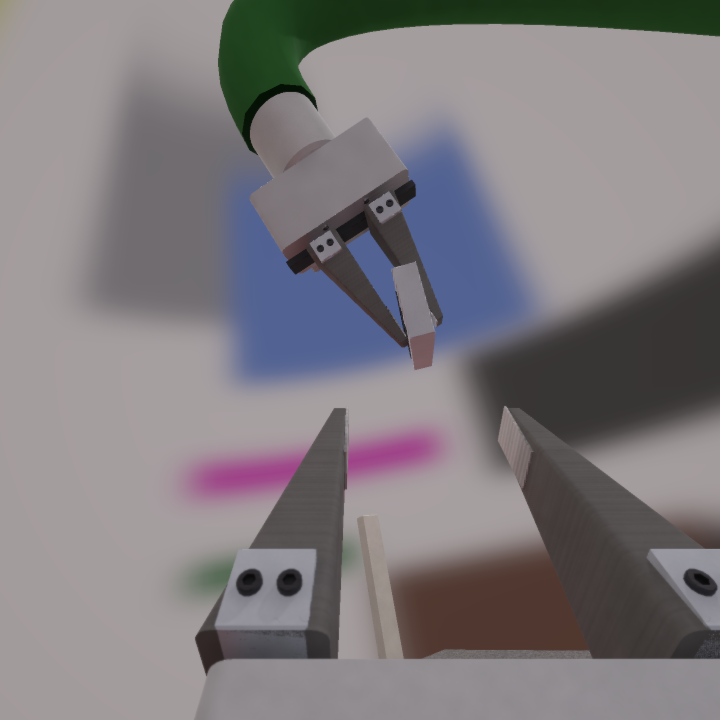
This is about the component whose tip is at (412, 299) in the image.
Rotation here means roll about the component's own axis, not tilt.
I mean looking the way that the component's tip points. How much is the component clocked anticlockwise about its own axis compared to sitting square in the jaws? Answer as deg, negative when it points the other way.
+18
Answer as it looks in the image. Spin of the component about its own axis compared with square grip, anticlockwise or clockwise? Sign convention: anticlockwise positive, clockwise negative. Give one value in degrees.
-18
